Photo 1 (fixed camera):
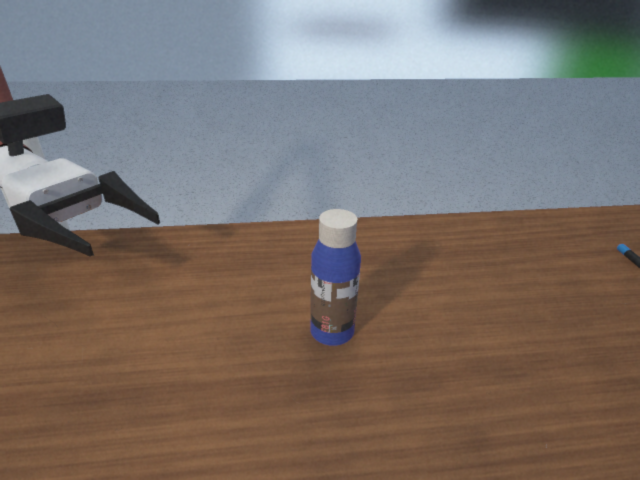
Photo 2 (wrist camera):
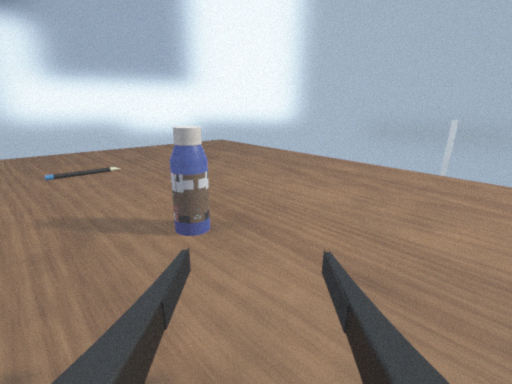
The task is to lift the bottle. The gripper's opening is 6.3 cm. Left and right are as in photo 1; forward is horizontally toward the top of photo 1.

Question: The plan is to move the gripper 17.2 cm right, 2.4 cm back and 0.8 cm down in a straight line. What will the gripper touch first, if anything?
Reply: Nothing
